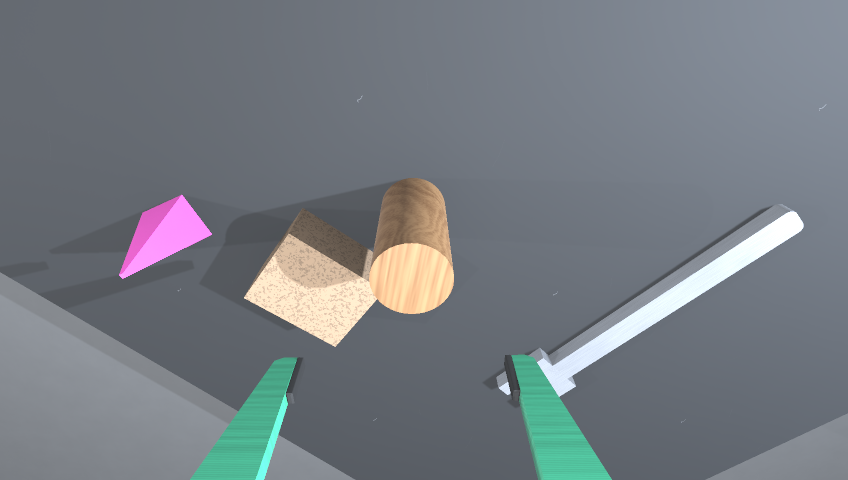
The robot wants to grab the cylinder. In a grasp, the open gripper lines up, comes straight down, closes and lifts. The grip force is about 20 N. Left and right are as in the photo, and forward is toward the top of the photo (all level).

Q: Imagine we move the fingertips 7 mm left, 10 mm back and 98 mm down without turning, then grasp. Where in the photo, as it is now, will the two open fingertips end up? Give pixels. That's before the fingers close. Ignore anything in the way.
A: (336, 240) and (458, 238)

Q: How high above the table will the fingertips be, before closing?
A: 37 mm

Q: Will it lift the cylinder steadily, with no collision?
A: Yes.
